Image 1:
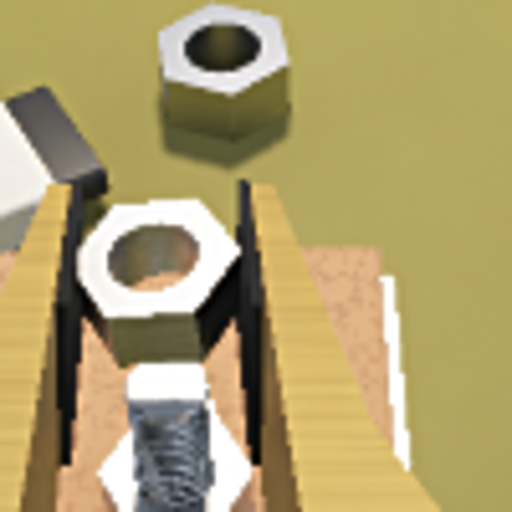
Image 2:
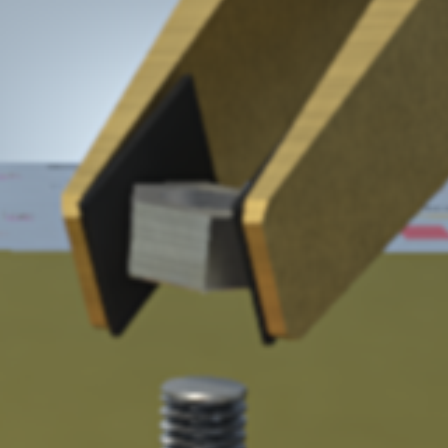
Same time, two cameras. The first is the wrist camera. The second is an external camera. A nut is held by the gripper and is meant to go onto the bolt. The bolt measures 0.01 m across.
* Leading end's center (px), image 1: (164, 309)
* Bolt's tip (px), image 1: (166, 386)
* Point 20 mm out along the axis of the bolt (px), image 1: (154, 265)
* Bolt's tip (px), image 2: (204, 385)
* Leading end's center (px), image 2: (200, 273)
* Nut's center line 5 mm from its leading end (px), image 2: (204, 229)
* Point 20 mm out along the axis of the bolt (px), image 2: (206, 211)
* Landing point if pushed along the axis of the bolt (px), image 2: (198, 385)
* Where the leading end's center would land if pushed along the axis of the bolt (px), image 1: (172, 385)
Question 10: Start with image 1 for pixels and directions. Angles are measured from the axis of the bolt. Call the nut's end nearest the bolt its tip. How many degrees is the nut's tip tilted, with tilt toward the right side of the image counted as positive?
4.5°
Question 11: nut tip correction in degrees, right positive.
-4.5
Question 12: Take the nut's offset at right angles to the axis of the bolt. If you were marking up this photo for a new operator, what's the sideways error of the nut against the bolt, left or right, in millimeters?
Right, 0.7 mm
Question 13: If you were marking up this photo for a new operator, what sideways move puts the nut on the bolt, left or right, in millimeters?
Left, 0.7 mm
